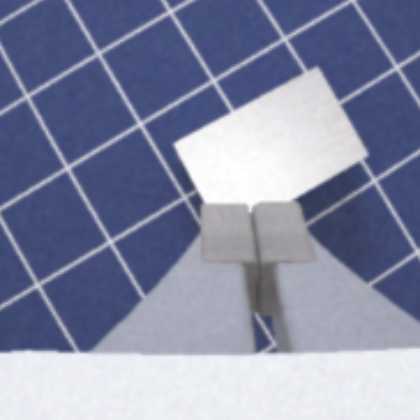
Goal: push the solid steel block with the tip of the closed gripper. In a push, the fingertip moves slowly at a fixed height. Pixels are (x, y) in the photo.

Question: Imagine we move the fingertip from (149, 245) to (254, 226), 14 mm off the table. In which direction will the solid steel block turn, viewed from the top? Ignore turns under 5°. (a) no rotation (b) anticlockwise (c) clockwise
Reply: b
